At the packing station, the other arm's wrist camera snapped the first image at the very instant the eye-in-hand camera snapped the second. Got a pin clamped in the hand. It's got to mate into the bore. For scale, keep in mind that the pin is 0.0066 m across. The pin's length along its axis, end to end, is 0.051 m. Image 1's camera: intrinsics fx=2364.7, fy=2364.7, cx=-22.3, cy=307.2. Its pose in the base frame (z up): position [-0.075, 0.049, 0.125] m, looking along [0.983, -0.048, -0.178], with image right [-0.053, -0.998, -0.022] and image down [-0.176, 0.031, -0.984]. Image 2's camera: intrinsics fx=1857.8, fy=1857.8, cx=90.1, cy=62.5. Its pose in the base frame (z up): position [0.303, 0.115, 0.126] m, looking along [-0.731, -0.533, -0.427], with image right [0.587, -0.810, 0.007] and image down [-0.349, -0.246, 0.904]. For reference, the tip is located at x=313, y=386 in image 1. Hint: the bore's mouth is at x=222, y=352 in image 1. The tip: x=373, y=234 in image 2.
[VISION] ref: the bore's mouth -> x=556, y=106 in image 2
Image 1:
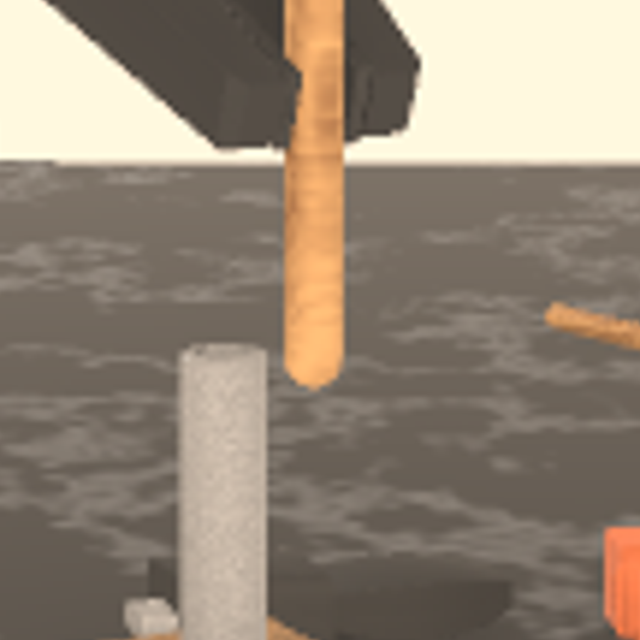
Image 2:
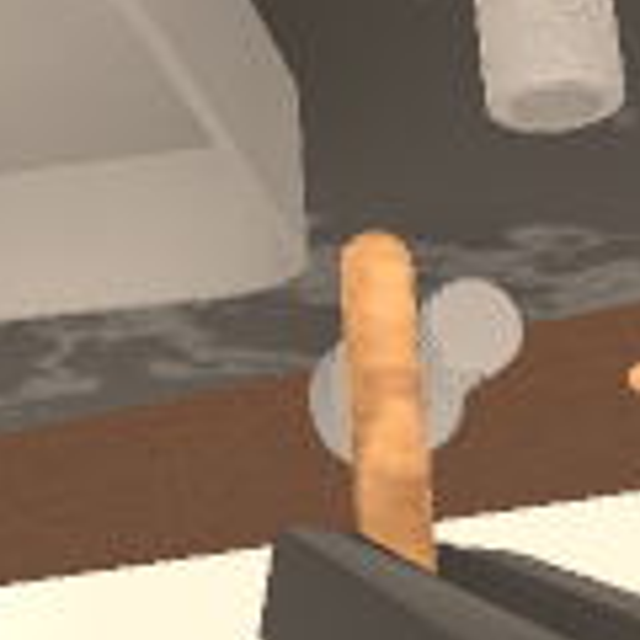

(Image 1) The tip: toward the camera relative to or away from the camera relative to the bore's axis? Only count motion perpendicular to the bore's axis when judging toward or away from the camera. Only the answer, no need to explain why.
Toward
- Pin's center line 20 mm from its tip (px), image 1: x=313, y=212
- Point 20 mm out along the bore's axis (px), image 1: x=222, y=194
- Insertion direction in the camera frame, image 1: [0.02, 0.98, 0.18]
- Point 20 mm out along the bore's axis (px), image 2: x=586, y=348
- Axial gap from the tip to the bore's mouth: 1 mm
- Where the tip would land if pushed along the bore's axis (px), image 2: x=372, y=220
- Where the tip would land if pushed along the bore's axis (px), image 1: x=313, y=397
